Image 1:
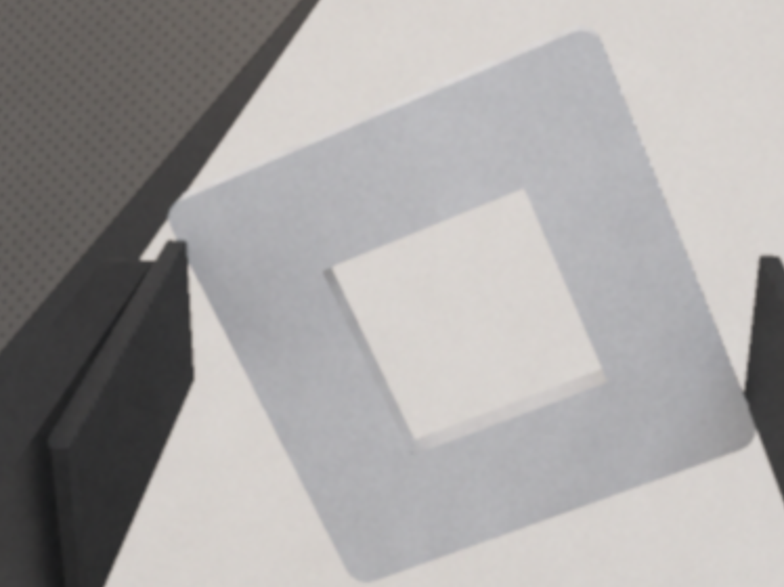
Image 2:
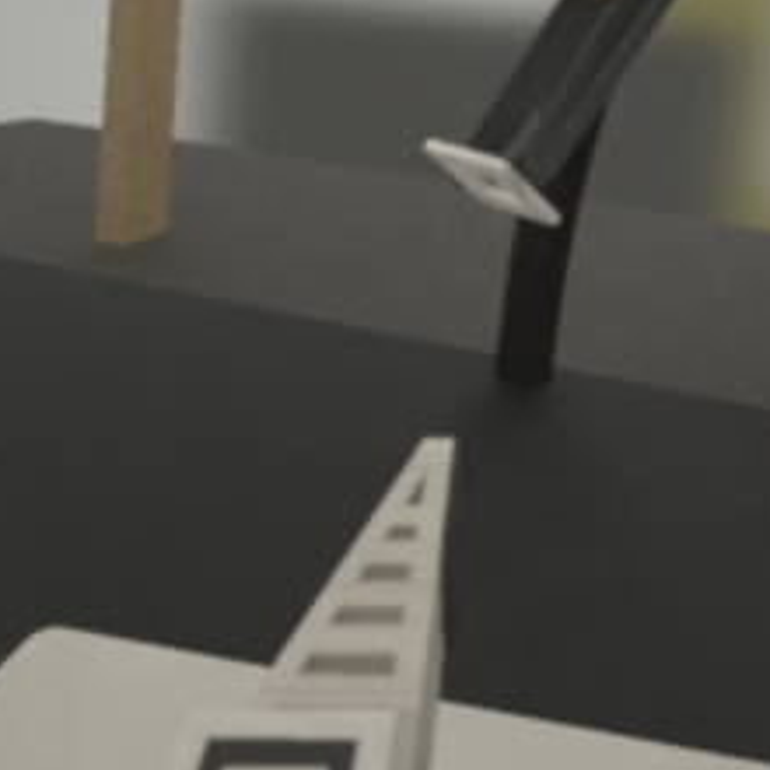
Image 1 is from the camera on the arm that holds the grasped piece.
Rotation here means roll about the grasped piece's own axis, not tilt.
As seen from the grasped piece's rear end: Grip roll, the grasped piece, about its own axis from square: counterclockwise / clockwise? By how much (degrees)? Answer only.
counterclockwise, 25 deg
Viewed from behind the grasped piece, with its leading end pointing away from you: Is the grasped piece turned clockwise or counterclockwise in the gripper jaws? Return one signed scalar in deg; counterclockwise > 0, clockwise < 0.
+25
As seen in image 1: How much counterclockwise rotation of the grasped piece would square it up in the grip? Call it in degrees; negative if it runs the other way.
-25
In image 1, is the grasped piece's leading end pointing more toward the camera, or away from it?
away
